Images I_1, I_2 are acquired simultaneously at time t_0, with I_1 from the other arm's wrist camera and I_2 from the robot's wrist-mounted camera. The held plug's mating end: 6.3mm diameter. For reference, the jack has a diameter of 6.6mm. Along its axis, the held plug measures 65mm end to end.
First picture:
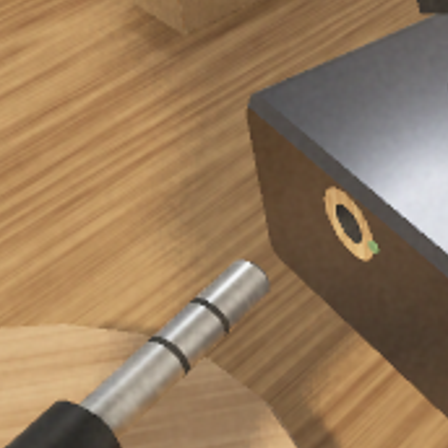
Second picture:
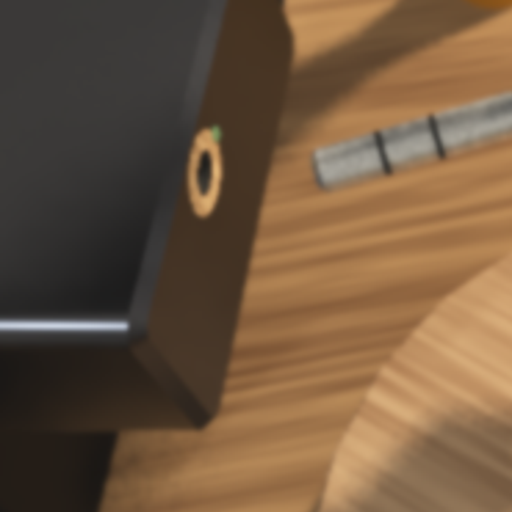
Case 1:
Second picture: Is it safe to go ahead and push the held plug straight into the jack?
No. Tilt the held plug's back end 17° down in the image and 9° toward the camera, pivoting on its tip. Then push it straight in.
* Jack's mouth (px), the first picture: (349, 223)
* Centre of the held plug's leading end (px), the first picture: (255, 274)
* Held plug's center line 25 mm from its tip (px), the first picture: (119, 402)
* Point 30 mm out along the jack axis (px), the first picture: (152, 329)
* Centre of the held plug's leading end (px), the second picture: (315, 173)
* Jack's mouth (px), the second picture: (204, 172)
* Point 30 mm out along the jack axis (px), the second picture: (424, 173)
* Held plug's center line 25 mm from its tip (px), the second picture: (493, 119)
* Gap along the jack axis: 15.2 mm
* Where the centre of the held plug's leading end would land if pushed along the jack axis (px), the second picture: (204, 172)
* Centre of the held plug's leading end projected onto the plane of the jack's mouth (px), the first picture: (349, 223)
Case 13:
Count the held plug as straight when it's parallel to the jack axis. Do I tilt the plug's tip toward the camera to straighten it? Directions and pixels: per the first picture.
Yes.
